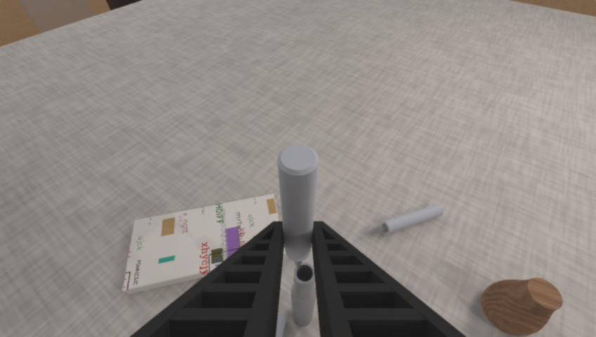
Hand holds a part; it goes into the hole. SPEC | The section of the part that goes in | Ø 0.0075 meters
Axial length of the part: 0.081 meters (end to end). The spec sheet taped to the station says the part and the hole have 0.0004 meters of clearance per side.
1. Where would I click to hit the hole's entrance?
(304, 272)
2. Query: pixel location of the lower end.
(298, 267)
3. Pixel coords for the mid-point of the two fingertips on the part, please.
(297, 233)
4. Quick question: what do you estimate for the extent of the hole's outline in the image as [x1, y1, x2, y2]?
[296, 264, 313, 281]
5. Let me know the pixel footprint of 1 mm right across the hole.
2.0
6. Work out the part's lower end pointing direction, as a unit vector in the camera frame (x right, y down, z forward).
[0.00, 0.65, 0.76]
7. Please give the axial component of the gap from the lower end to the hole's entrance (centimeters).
0.34
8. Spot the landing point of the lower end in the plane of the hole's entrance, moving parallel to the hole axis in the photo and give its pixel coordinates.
(298, 270)
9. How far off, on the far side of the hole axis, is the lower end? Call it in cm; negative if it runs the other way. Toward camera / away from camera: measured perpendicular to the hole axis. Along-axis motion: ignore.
0.12
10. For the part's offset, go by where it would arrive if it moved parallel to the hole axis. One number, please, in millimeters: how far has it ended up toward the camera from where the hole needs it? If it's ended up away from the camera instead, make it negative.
-1.2 mm
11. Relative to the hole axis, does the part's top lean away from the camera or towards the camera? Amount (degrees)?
0.0°
